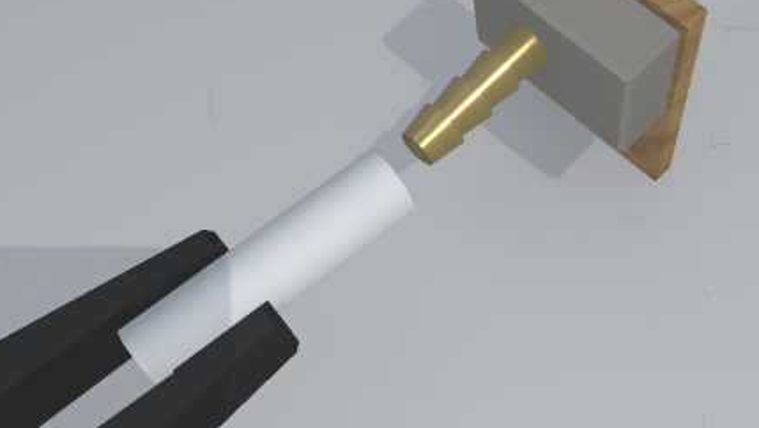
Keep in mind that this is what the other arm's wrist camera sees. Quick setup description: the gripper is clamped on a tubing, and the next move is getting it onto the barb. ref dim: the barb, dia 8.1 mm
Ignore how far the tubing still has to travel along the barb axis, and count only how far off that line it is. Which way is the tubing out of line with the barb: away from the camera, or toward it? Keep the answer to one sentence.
It is out of line away from the camera.
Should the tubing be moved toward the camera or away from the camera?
toward the camera
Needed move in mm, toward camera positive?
4.2 mm
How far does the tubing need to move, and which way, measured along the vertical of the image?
0.8 mm toward the top
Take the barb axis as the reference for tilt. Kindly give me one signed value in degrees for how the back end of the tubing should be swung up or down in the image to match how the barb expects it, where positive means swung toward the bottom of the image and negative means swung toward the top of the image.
+7.3°
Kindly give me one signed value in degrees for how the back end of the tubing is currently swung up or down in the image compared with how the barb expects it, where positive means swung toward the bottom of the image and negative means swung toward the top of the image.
-7.3°
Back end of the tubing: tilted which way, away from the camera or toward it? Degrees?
Away from the camera, 3.0°
